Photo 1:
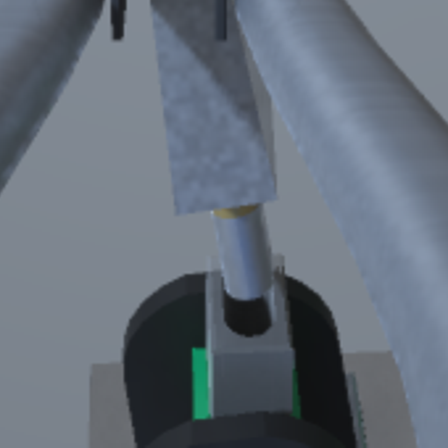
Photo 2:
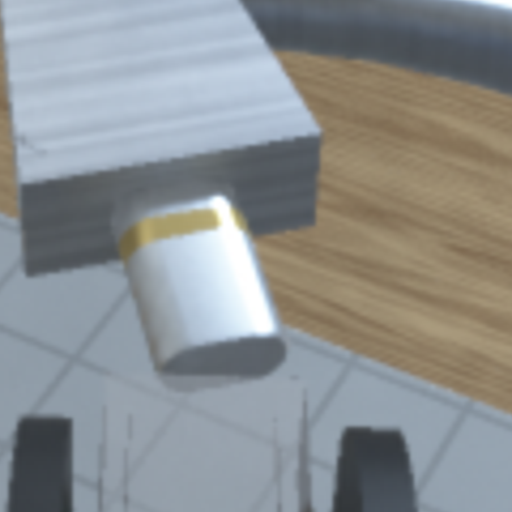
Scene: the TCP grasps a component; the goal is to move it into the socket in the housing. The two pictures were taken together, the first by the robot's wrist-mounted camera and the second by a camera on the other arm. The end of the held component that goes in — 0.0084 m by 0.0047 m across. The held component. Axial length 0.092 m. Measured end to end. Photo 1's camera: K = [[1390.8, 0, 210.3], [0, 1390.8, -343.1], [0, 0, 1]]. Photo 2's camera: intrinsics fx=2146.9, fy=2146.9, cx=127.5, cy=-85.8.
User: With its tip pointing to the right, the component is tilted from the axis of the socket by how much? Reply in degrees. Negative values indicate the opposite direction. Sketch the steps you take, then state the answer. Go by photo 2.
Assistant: Tip at (224, 363)
30 mm back along its center line: (115, 34)
If it were straight, that would be at (220, 79)
The difference has a component of 103.4 px to the left
At about 13.82 px/mm, that's 103.4 / 13.82 = 7.5 mm
Its back end leans asin(7.5 / 30) = 14° that way, so its tip points to the right
Final answer: 14
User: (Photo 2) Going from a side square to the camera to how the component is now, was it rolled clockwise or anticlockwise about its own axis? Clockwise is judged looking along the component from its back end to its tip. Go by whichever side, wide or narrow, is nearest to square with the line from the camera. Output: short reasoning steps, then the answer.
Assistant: Across its tip, its midline runs from (161, 375) to (286, 352)
Square to the camera, that would run from (162, 384) to (285, 343)
So it's rolled about 13° anticlockwise
Final answer: Anticlockwise
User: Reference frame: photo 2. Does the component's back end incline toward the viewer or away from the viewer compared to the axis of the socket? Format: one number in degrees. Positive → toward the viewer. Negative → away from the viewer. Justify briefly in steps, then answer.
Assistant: Tip at (224, 363)
30 mm back along its center line: (115, 34)
If it were straight, that would be at (220, 79)
The difference has a component of 56.1 px toward the viewer
At about 11.39 px/mm, that's 56.1 / 11.39 = 4.9 mm
Its back end leans asin(4.9 / 30) = 9° that way, so its tip points away from the viewer
Final answer: 9
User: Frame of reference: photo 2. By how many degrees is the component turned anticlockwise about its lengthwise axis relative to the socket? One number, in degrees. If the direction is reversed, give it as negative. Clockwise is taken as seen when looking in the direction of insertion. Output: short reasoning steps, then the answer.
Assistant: Across its tip, its midline runs from (161, 375) to (286, 352)
Matched to the socket, that would run from (161, 374) to (286, 353)
So it's rolled about 2° clockwise
Final answer: -2
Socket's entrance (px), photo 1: (248, 298)
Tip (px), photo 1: (249, 273)
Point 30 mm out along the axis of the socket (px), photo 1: (250, 58)
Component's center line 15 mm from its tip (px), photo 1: (223, 131)
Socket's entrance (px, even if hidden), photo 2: (202, 420)
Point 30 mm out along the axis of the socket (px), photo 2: (202, 118)
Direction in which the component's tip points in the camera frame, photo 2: [0.23, 0.63, -0.74]
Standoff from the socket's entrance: 4.9 mm
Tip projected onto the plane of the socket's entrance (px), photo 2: (224, 421)
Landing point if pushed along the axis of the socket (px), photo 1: (249, 310)
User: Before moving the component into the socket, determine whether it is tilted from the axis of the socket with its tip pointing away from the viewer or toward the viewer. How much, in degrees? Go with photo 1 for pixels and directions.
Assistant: Toward, 14°
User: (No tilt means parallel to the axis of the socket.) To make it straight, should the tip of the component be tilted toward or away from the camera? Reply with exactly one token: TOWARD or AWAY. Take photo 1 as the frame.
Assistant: AWAY
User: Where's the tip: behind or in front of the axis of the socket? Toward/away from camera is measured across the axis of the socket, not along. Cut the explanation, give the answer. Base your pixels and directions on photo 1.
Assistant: In front
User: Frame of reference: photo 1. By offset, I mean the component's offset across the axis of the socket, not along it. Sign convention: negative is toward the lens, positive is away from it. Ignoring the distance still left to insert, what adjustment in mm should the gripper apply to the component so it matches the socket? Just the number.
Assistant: 1.3
